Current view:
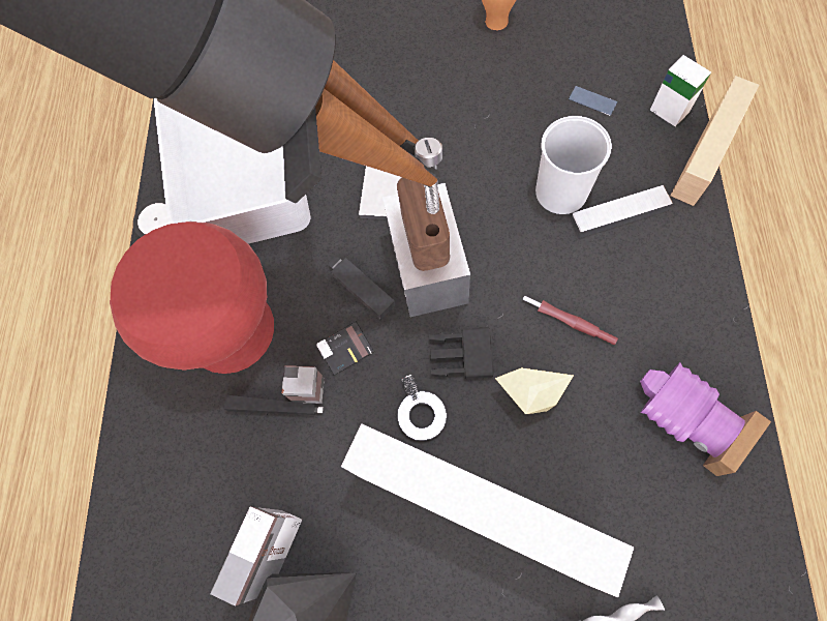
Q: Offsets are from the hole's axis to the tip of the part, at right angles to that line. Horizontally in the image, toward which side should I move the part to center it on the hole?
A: The left.
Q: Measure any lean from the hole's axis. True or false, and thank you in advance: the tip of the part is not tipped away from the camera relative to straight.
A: True
